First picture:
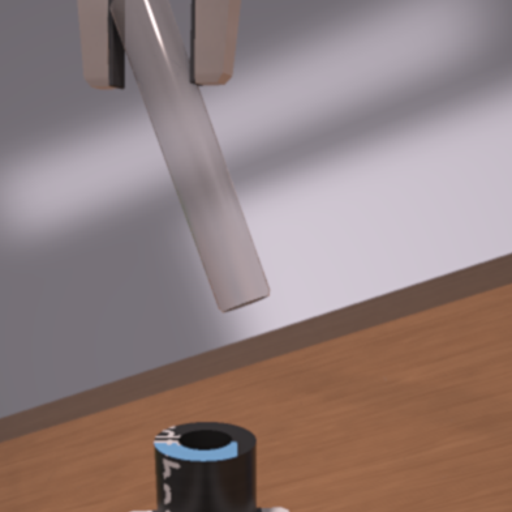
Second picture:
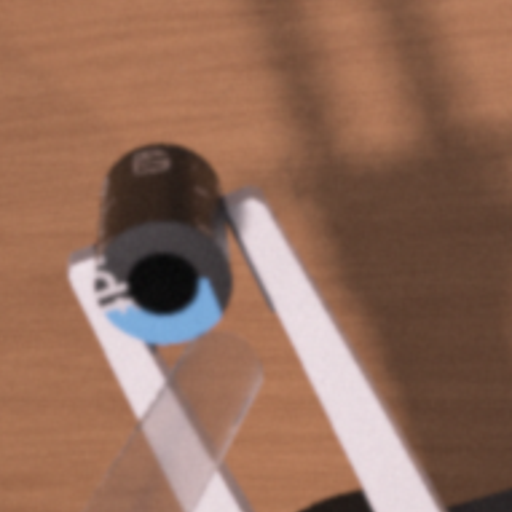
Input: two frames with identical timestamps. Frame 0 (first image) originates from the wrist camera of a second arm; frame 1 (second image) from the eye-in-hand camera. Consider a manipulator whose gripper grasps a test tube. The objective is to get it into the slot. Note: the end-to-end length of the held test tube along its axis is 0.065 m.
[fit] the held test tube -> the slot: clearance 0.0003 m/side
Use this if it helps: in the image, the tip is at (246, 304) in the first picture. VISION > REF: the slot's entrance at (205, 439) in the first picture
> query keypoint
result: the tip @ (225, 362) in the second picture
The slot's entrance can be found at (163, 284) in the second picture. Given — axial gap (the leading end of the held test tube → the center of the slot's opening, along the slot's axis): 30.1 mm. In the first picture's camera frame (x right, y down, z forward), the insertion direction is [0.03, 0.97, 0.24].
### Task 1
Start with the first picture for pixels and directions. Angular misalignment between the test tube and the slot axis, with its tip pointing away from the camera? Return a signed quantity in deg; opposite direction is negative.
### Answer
-6

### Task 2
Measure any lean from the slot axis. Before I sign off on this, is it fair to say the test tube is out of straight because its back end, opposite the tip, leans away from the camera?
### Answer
Yes

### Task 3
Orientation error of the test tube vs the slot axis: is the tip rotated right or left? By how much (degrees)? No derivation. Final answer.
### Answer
19° right

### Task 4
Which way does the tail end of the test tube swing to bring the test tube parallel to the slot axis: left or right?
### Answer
Right
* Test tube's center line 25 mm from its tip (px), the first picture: (205, 190)
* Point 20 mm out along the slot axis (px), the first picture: (203, 352)
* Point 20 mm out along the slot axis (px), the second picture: (164, 348)
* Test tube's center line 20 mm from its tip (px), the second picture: (179, 442)
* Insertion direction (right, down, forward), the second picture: [0.09, -0.44, 0.89]
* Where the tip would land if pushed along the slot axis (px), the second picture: (215, 263)
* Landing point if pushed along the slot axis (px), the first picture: (246, 438)
